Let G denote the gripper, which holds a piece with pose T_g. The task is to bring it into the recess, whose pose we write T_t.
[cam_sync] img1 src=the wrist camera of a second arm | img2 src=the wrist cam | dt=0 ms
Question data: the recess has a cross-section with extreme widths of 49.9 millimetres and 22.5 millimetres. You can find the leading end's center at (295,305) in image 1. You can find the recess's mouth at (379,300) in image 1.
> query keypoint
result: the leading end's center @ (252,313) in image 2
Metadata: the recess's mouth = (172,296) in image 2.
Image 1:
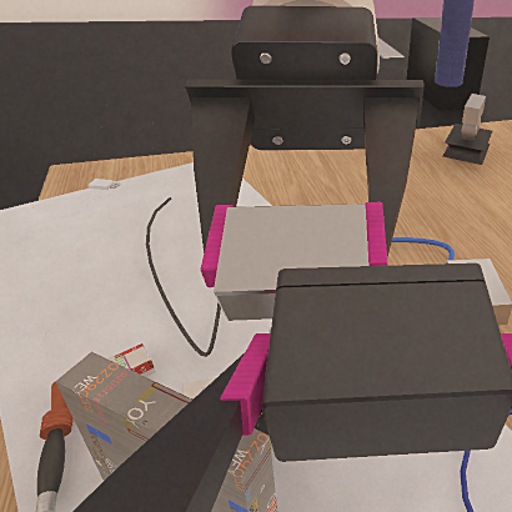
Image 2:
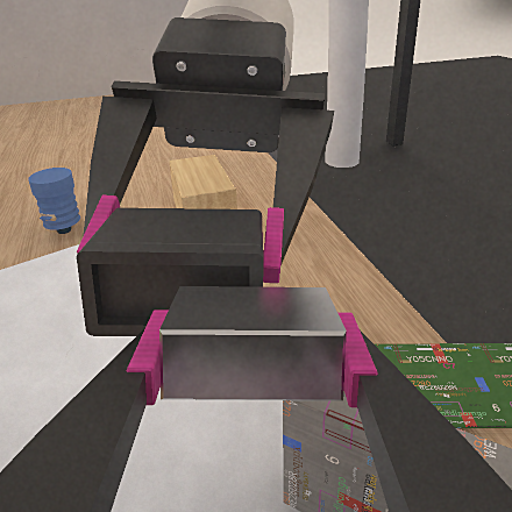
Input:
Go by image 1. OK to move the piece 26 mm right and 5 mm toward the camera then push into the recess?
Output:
Not yet. Tilt the piece's back end 11 degrees away from the camera, pivoting on its leading end. Then make that move, and push it straight in.
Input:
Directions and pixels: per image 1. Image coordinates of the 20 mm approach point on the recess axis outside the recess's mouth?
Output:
(376,252)
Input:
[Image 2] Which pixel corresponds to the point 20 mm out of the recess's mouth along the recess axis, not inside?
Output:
(159,334)
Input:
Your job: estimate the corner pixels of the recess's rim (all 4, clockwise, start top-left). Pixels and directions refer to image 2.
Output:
(90,264), (249,265), (249,326), (98,325)
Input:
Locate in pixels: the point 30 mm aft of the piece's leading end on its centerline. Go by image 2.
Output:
(252,360)
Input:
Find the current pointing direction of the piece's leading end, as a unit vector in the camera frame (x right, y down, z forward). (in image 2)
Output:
[-0.01, -0.14, 0.99]
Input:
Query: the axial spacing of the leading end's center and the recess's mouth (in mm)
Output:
3 mm
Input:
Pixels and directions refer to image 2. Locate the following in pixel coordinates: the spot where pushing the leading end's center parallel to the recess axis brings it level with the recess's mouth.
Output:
(252,309)
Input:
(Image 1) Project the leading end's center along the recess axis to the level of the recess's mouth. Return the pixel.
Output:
(295,312)
